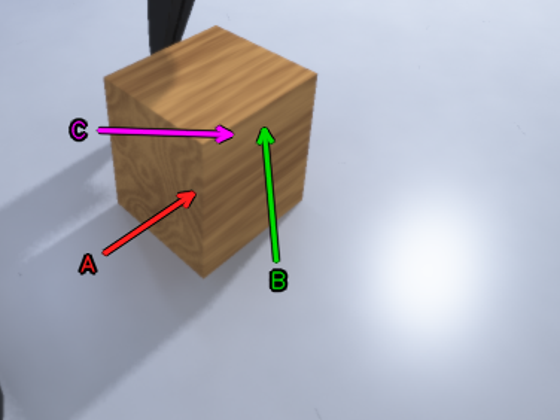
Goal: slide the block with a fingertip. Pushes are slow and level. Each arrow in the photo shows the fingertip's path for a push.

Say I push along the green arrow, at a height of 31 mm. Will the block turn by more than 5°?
Yes.
